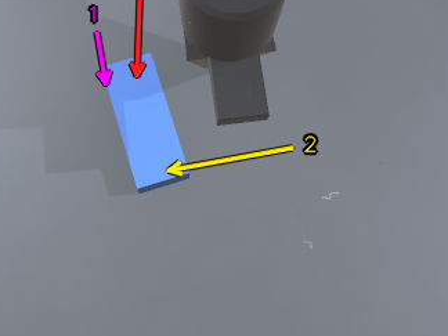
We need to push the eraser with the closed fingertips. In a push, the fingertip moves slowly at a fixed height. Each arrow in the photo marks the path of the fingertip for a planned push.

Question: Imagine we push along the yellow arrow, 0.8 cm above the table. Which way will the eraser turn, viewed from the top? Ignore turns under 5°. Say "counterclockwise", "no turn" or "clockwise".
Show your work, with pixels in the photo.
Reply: The push goes from (291, 147) to (169, 170).
In the photo, it goes mostly left.
The center of mass is at (145, 122).
The push's line passes below the center of mass.
Pushing left, below the center of mass, turns it clockwise.
Answer: clockwise
